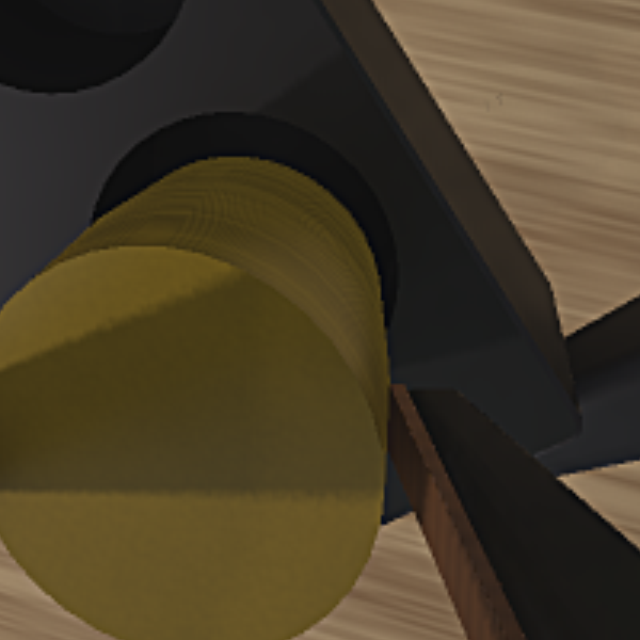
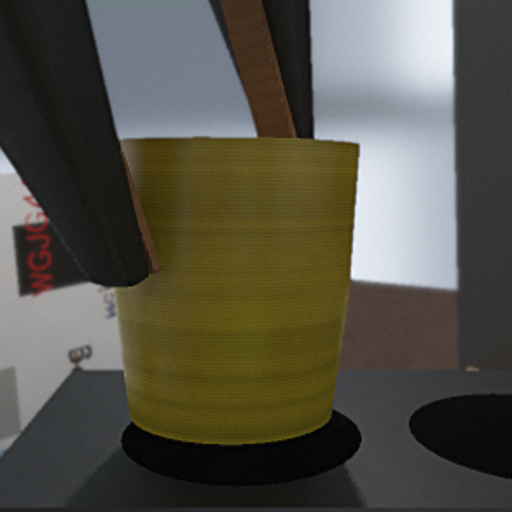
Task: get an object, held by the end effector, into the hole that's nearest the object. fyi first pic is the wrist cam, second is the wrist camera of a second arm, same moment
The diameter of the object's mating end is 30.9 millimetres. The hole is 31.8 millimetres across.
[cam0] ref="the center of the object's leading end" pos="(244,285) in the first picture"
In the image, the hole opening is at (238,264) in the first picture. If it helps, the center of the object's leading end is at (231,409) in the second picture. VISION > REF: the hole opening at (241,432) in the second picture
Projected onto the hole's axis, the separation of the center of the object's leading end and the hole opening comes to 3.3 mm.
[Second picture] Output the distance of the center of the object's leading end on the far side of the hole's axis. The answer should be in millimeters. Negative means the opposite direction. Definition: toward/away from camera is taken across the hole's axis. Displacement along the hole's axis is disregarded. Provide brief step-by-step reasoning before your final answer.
The second picture: leading end at (231,409), hole at (241,432)
The first picture: leading end at (244,285), hole at (238,264)
Let g be the gap along the axis, d the offset away from the second picture's camera, and s the offset to the right in the second picture
s ≈ -1.4 mm
In the second picture it looks 3.0 mm out along the axis: 0.93 g + 0.37 d = 3.0
In the first picture it looks 1.7 mm out along the axis: 0.36 g + 0.76 d - 0.55 s = 1.7
Solving: g = 3.4 mm, d = -0.4 mm
Final answer: -0.4
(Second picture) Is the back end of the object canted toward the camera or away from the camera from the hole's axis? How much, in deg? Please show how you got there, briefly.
If it were straight, the object would be seen about 70° from end-on
It's seen about 73° from end-on
Its back end leans 73 - 70 = 3° away from the camera, so its leading end points toward the camera
Final answer: away, 3 degrees
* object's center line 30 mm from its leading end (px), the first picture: (178,424)
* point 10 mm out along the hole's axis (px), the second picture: (241,359)
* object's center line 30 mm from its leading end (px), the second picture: (232,182)
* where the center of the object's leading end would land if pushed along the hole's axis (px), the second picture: (231,433)
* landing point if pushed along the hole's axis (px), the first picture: (248,274)
